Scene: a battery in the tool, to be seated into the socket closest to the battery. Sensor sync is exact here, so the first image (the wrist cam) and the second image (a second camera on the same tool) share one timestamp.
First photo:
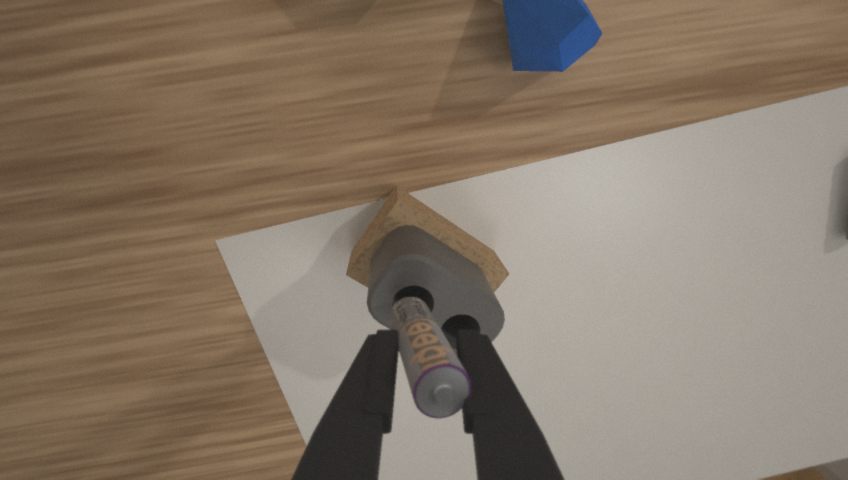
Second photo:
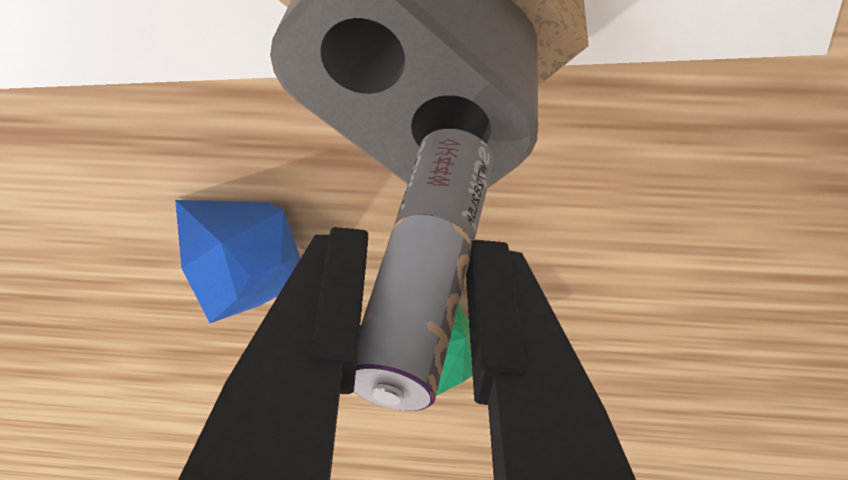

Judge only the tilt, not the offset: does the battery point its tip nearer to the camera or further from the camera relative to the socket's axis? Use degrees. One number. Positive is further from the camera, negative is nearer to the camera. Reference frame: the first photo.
8.6
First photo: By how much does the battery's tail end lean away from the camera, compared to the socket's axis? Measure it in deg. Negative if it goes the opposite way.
-8.6
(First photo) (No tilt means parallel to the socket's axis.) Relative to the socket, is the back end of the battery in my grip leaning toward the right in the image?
Yes
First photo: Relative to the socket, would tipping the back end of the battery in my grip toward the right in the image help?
No
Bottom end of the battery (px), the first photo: [409, 315]
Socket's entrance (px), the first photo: [413, 304]
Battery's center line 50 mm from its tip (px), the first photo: [442, 392]
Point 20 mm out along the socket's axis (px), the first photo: [416, 334]
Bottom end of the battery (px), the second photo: [456, 155]
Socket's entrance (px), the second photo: [450, 129]
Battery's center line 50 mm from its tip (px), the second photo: [388, 390]
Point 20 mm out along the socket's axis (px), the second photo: [442, 195]
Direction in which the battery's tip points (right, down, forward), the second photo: [0.23, -0.78, 0.59]
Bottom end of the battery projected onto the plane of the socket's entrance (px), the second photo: [459, 130]
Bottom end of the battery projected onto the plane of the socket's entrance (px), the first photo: [408, 304]
